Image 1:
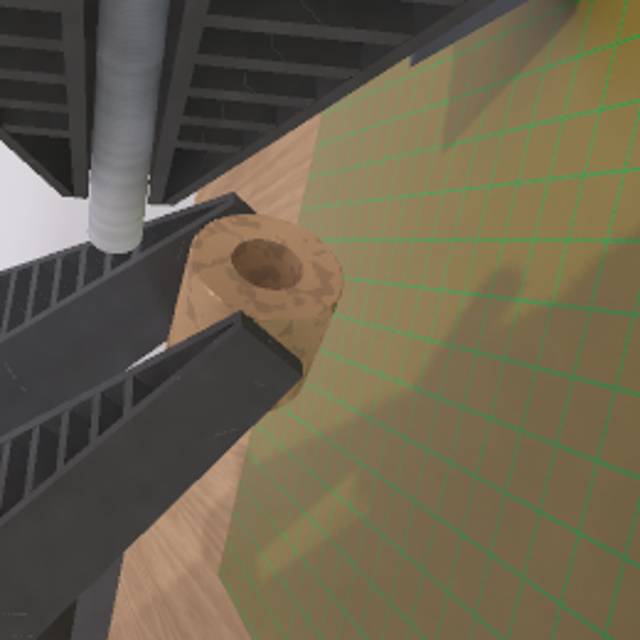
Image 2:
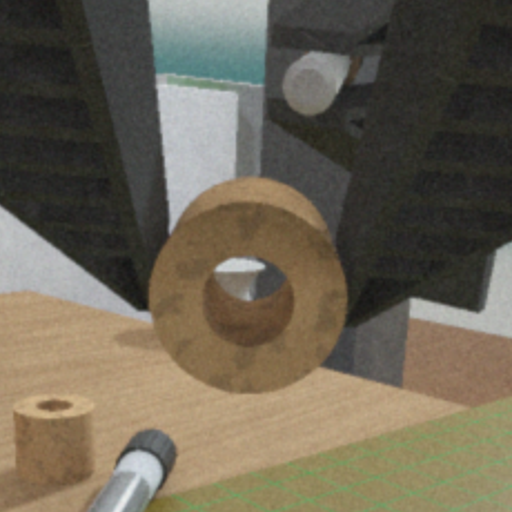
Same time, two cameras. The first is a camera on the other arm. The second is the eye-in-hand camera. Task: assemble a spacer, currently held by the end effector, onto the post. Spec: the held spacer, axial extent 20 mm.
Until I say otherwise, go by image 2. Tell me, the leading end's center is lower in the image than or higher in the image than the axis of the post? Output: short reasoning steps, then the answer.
Leading end at [251, 262], post at [308, 87]
Gap along the axis ≈ 7.9 mm
Pushed straight on, it lands at [258, 247]
Its miss has a component of 160.5 px toward the bottom of the picture
Scale that way ≈ 7.48 px/mm
Offset = 160.5 / 7.48 = 21.5 mm
So: lower
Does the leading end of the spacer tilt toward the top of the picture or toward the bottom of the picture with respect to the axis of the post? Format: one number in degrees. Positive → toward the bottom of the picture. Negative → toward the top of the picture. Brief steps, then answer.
Leading end at [251, 262]
20 mm back along its center line: [248, 302]
If it were straight, that would be at [226, 310]
The difference has a component of 8.4 px toward the top of the picture
At about 8.41 px/mm, that's 8.4 / 8.41 = 1.0 mm
Its back end leans asin(1.0 / 20) = 3° that way, so its leading end points toward the bottom of the picture
So: 3
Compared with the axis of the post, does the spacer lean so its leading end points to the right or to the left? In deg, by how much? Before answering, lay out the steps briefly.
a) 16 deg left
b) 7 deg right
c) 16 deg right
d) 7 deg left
Leading end at [251, 262]
20 mm back along its center line: [248, 302]
If it were straight, that would be at [226, 310]
The difference has a component of 21.8 px to the right
At about 8.7 px/mm, that's 21.8 / 8.7 = 2.5 mm
Its back end leans asin(2.5 / 20) = 7° that way, so its leading end points to the left
So: d
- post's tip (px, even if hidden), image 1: [114, 239]
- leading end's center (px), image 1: [267, 263]
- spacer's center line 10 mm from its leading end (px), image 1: [251, 312]
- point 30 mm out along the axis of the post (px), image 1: [104, 368]
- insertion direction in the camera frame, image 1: [0.09, -0.59, -0.80]
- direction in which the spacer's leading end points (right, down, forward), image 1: [0.15, -0.68, -0.72]
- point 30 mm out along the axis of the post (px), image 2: [284, 114]
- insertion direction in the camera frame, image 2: [0.12, -0.44, 0.89]
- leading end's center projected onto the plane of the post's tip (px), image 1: [278, 226]
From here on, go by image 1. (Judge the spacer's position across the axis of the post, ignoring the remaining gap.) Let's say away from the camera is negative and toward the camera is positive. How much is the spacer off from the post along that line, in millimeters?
-7.8 mm
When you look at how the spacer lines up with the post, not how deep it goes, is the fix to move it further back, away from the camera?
No
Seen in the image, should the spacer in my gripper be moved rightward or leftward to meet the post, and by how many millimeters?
Leftward, 21.1 mm
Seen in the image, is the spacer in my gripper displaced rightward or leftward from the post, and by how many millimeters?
Rightward, 21.1 mm
